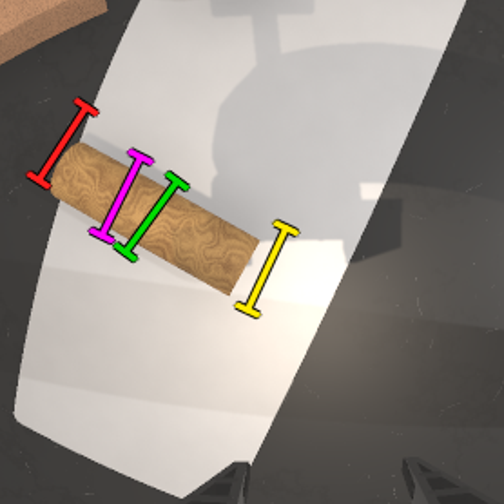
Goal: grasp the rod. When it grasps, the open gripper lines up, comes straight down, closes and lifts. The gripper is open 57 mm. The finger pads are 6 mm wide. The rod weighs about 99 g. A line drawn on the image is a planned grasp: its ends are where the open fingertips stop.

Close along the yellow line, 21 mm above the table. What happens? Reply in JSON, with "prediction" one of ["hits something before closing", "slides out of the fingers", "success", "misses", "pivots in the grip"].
{"prediction": "misses"}
